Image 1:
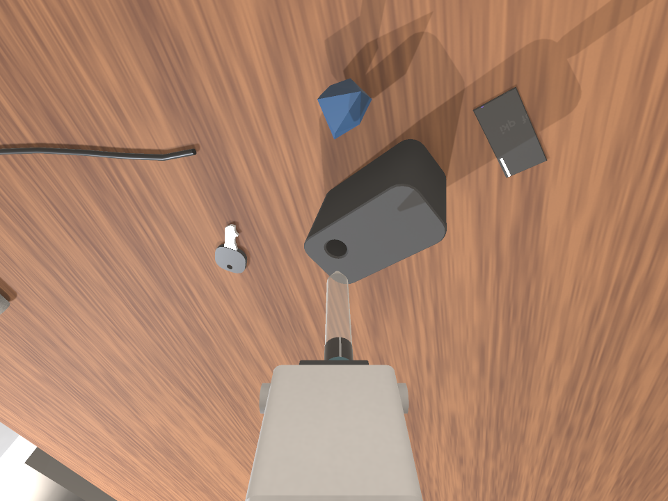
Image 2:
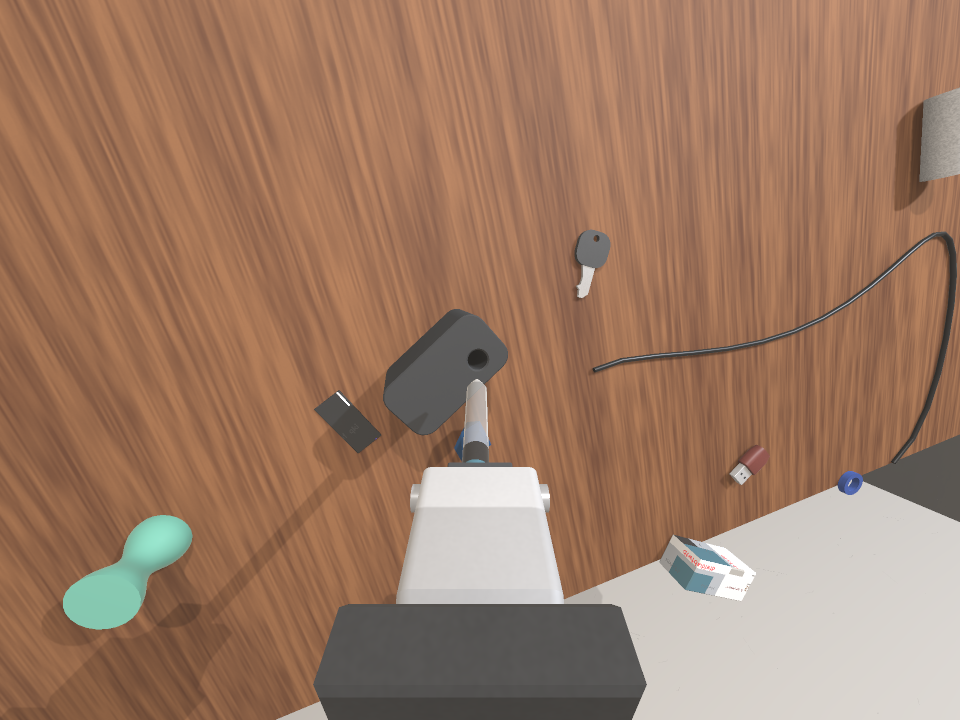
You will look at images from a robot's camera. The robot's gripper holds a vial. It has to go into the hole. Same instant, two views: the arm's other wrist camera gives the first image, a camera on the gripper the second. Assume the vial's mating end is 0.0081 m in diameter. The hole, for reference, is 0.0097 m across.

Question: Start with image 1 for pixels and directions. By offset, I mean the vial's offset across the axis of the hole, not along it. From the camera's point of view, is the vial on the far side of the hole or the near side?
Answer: The near side
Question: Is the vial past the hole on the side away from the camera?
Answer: No
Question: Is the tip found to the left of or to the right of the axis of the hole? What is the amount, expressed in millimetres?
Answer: 4 mm right
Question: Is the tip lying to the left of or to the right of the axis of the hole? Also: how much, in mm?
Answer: 4 mm right
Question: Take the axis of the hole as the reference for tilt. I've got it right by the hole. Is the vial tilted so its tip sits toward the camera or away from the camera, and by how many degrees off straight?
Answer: Tip away from the camera, 17°
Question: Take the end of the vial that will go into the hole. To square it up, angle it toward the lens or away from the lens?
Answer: Toward the lens
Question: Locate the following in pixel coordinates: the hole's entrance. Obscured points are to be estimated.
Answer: (336, 249)
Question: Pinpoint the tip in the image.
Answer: (337, 273)
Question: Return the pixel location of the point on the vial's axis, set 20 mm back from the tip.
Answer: (337, 301)
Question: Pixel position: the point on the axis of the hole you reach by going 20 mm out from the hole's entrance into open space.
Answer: (325, 280)
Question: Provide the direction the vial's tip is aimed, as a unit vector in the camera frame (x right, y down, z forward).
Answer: [0.00, -0.44, 0.90]
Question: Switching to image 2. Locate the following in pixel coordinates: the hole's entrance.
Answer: (477, 360)
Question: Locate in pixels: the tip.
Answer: (476, 381)
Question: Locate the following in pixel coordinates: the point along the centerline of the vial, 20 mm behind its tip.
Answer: (476, 407)
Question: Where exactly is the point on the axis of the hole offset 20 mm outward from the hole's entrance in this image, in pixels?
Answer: (488, 369)
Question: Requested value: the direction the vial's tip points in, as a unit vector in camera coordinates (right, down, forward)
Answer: [0.00, -0.44, 0.90]
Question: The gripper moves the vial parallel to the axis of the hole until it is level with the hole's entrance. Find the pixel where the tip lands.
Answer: (468, 370)
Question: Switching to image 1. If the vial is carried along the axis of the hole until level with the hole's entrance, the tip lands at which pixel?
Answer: (347, 242)
